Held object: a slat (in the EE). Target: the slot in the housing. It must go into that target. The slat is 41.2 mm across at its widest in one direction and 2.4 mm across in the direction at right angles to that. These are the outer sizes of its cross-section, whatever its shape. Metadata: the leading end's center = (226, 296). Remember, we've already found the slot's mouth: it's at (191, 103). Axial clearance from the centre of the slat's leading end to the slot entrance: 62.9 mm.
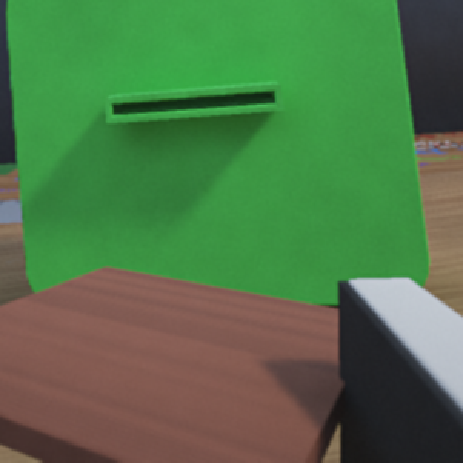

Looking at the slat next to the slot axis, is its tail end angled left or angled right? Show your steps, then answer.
Leading end at (226, 296)
30 mm back along its center line: (121, 368)
If it were straight, that would be at (220, 423)
The difference has a component of 101.8 px left
At about 10.12 px/mm, that's 101.8 / 10.12 = 10.1 mm
Its tail end leans asin(10.1 / 30) = 20° that way, so its leading end points right
Answer: left
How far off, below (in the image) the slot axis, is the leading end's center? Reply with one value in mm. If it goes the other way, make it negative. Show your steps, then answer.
Leading end at (226, 296), slot at (191, 103)
Gap along the axis ≈ 62.9 mm
Pushed straight in, it lands at (230, 195)
Its miss has a component of 90.5 px toward the bottom of the picture
Scale that way ≈ 3.98 px/mm
Offset = 90.5 / 3.98 = 22.7 mm
Answer: 22.7
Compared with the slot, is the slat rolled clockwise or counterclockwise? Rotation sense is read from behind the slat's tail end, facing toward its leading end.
clockwise
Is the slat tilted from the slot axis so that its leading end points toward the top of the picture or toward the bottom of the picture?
down
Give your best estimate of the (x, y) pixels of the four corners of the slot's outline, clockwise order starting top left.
(111, 104), (274, 91), (275, 103), (112, 116)
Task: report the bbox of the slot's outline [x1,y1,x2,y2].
[111, 91, 275, 116]
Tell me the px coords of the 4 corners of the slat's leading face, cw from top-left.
(106, 266), (378, 315), (379, 335), (106, 281)
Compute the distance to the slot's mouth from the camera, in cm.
15.3 cm
